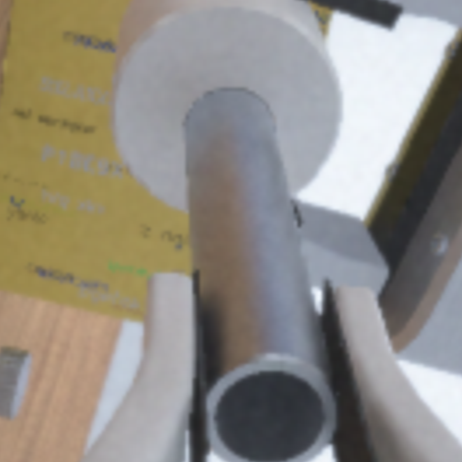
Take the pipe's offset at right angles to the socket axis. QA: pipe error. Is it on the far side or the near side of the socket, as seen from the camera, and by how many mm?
Near side, 3.1 mm
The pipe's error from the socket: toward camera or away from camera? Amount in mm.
Toward camera, 3.1 mm.
